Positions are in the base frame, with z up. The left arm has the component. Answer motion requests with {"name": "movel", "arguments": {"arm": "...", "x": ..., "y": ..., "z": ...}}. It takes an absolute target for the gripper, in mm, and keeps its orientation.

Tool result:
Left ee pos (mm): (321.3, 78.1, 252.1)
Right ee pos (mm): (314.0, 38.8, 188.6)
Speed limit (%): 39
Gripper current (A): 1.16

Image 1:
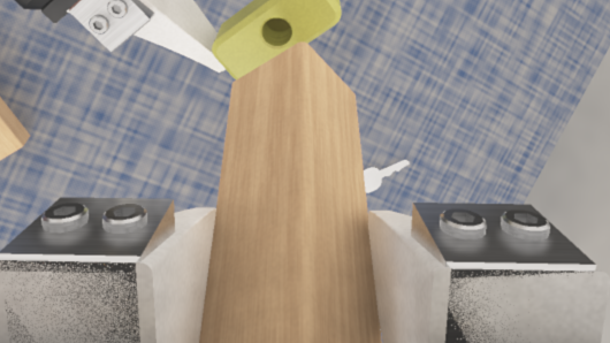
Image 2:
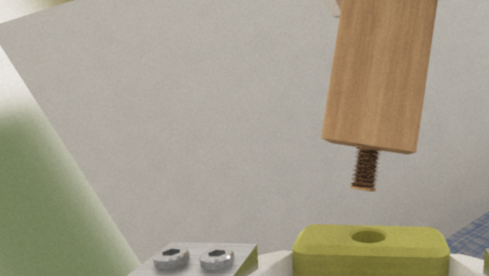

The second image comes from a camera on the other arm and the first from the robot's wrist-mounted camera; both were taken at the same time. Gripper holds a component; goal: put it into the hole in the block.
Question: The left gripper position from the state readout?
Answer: (321.3, 78.1, 252.1)
